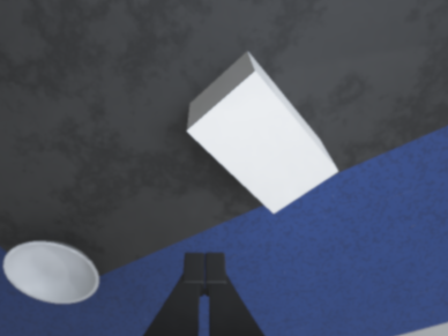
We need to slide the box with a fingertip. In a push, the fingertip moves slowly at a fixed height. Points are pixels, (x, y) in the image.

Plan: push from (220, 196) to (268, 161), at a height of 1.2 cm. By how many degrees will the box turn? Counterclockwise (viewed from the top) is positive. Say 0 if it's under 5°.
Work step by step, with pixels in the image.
In the image, it goes mostly right.
The center of mass is at (261, 136). Projected to the push's height, it's at (259, 129).
The push's line passes below the center of mass.
Pushing right, below the center of mass, turns it counterclockwise.
Answer: 25
